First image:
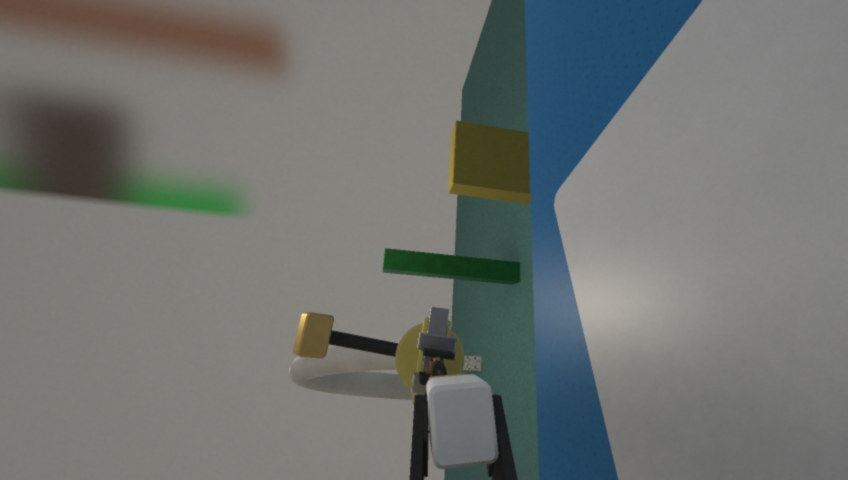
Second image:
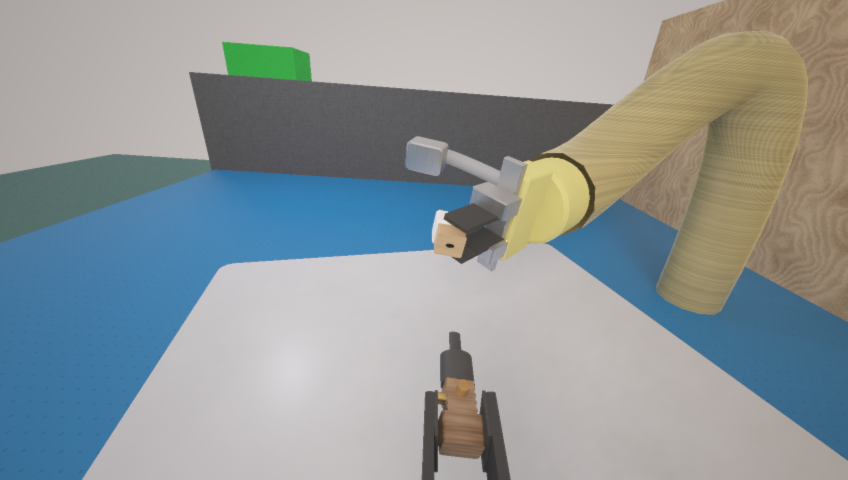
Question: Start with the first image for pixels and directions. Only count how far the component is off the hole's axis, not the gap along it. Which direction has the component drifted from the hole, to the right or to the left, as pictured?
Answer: It has drifted to the right.
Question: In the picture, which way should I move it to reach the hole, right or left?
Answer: left
